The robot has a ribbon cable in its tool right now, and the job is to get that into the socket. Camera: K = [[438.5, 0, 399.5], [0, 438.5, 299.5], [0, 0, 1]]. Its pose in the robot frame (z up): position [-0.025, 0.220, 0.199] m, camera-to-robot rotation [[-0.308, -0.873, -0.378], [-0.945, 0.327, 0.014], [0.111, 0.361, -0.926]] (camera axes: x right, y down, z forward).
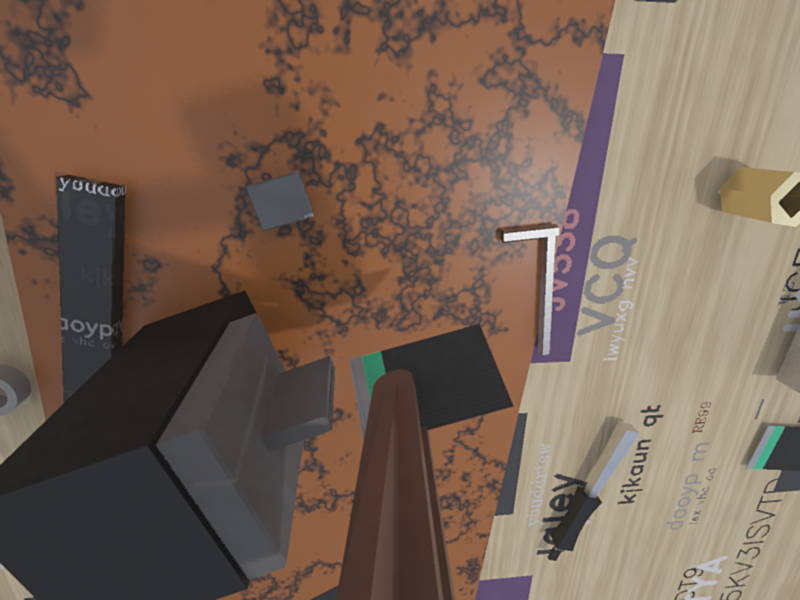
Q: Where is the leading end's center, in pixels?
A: (356, 400)

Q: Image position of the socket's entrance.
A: (330, 388)

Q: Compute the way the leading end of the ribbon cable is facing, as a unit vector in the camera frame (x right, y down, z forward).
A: [-0.96, 0.27, -0.01]

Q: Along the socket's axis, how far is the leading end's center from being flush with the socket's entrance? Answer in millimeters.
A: 7 mm

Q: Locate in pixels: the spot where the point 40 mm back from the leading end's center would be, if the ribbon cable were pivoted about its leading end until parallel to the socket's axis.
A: (487, 356)

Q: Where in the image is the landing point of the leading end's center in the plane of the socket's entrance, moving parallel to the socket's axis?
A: (335, 408)

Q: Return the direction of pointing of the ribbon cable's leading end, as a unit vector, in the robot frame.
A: [0.07, 1.00, 0.00]

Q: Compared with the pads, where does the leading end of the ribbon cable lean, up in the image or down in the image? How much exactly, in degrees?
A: Up, 4 degrees

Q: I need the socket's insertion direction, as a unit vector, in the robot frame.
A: [0.00, 1.00, 0.00]

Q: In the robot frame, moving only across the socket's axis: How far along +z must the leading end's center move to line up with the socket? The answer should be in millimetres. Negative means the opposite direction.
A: -5

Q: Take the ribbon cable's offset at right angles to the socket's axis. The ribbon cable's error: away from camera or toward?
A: Toward the camera.

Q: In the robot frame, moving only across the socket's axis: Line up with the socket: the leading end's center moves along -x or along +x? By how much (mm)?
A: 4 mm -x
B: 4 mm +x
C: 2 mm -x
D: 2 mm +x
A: B

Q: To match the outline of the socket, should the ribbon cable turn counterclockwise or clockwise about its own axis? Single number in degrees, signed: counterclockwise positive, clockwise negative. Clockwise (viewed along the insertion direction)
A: -30

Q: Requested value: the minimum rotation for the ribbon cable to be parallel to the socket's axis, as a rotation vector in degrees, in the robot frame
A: [0, 0, 4]

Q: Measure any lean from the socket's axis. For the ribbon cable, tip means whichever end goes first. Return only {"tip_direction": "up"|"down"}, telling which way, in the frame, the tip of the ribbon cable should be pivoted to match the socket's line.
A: {"tip_direction": "down"}

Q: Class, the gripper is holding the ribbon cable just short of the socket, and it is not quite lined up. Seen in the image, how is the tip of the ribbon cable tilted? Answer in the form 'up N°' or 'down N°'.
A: up 3°

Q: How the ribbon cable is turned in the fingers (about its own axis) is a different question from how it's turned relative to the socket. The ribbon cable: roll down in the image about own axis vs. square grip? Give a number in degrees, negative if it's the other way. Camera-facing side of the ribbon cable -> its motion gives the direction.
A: +30
